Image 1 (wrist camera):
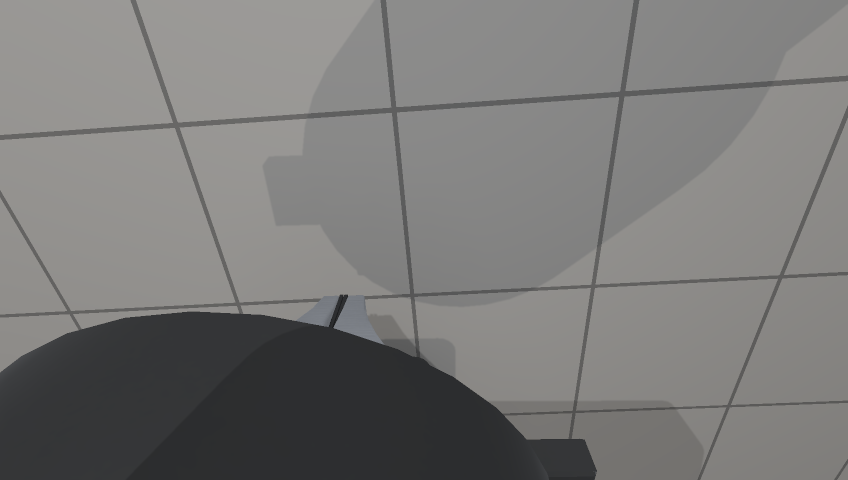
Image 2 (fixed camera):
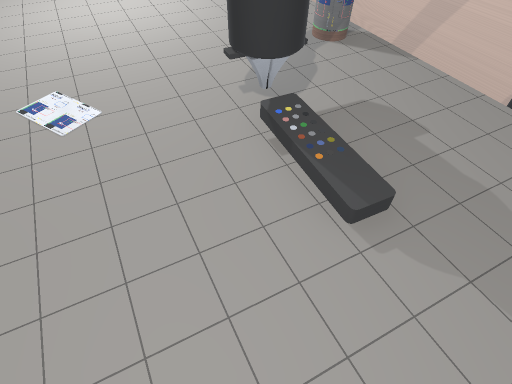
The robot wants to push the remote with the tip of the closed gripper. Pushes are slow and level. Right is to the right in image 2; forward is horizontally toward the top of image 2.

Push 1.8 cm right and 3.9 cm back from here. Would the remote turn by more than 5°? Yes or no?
No
